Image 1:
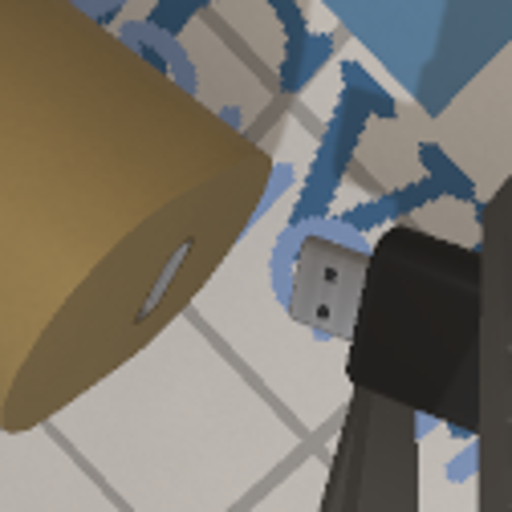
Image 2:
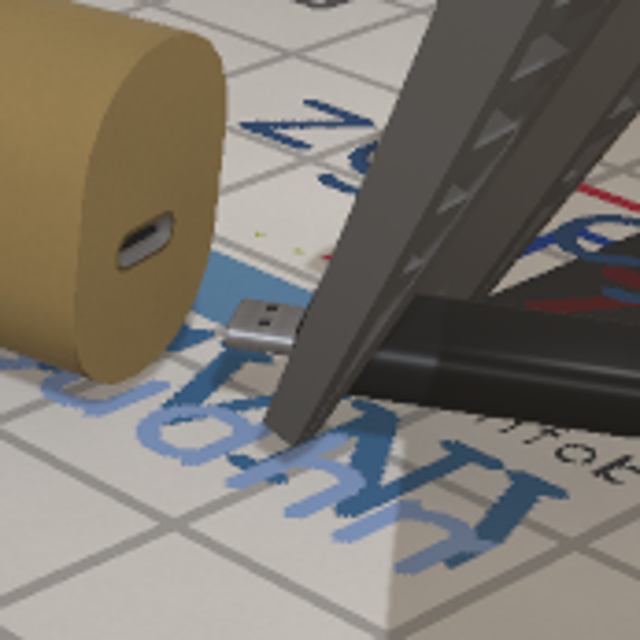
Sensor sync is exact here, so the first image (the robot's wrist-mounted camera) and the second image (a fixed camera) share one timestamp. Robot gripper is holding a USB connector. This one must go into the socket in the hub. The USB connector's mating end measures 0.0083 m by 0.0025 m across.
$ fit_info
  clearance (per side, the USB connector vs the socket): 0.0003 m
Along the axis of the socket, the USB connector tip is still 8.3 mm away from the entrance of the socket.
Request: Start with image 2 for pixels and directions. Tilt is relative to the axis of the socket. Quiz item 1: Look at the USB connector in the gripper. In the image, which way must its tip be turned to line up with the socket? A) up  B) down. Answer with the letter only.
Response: A
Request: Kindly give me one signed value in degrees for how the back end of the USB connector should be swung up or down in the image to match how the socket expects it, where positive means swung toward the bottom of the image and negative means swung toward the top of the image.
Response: +9°
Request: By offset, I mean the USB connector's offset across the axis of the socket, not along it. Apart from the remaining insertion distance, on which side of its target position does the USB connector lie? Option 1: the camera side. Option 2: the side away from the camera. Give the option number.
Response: 2
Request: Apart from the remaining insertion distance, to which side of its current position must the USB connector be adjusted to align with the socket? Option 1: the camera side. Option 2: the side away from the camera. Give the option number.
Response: 1
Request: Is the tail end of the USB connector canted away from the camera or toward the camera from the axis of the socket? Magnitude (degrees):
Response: 17° away
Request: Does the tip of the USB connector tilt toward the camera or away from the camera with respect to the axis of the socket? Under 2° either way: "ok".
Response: Toward
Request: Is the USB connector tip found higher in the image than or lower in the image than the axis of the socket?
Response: Lower
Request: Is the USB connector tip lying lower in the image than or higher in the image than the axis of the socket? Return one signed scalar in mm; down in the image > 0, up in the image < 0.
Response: 5
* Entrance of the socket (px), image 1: [163, 281]
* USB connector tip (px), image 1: [299, 276]
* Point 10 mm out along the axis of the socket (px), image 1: [254, 354]
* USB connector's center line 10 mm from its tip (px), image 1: [402, 315]
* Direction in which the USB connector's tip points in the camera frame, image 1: [-0.91, -0.32, 0.27]
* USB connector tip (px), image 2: [232, 322]
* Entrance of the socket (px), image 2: [145, 241]
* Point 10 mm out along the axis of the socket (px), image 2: [234, 269]
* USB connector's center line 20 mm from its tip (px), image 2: [441, 352]
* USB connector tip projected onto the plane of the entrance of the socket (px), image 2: [161, 298]
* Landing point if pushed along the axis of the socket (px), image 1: [226, 219]
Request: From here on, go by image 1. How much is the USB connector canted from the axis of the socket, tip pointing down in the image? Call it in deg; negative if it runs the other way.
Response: 16
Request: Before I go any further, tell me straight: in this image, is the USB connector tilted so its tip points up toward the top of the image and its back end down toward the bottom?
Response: No
